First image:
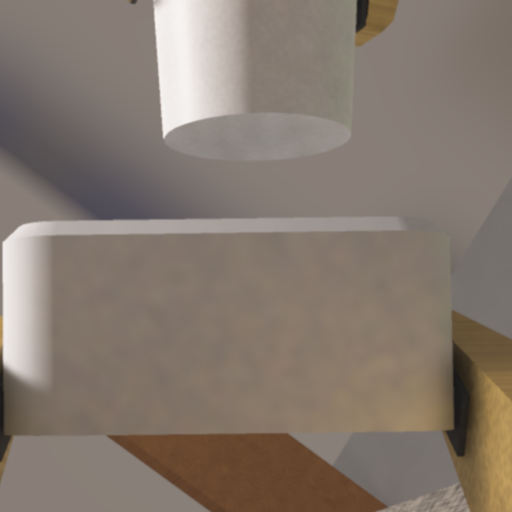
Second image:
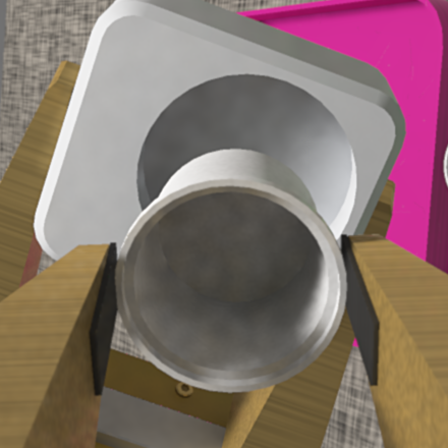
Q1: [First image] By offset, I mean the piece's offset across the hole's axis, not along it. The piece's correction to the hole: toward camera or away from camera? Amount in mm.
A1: Away from camera, 3.3 mm.
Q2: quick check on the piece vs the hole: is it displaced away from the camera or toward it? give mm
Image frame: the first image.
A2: toward the camera, 3.3 mm
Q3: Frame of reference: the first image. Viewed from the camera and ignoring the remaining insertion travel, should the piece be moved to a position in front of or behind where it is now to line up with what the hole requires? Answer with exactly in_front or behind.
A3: behind
